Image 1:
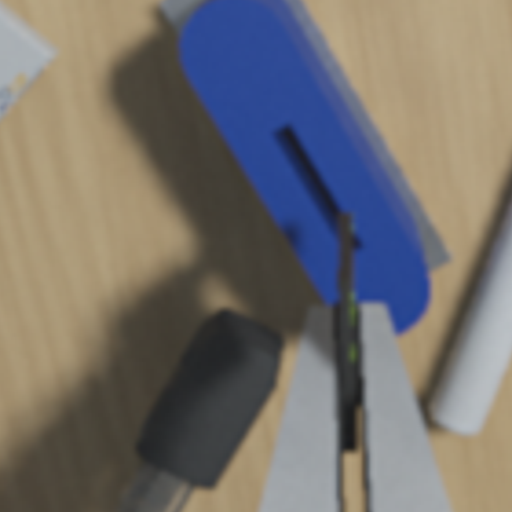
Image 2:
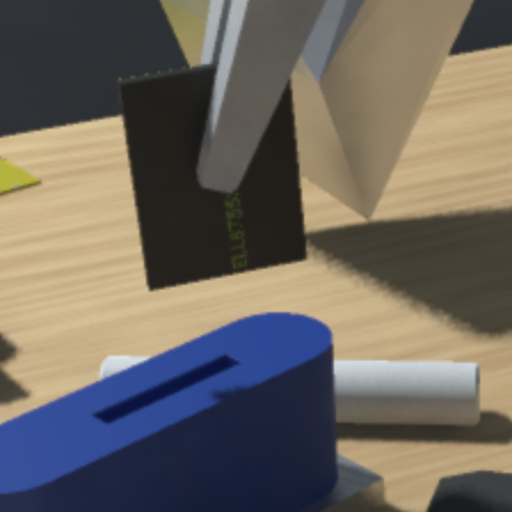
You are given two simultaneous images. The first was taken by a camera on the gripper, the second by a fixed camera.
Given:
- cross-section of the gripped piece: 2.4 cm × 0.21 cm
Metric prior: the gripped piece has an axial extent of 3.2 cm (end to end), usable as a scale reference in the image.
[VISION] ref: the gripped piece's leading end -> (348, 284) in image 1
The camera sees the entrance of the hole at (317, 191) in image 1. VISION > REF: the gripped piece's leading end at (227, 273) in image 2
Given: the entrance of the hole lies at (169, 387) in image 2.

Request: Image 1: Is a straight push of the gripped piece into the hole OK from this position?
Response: No. Tilt the gripped piece's back end 3° to the far side, pivoting on its leading end. Turn it 28° counterclockwise, as seen from its back end. Move the gripped piece 4.5 mm left and 10.9 mm to the near side. Then guide it straight in.
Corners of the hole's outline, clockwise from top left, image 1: (270, 134), (289, 124), (363, 247), (345, 257)
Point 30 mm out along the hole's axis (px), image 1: (317, 255)
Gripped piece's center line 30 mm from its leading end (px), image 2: (204, 80)
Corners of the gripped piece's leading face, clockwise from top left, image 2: (147, 285), (304, 254), (307, 260), (149, 292)
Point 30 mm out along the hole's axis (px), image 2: (152, 199)
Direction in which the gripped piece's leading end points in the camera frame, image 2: [0.09, 0.85, 0.52]
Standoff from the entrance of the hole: 14.9 mm
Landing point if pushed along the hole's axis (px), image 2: (233, 362)
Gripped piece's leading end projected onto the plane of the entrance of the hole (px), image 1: (346, 250)
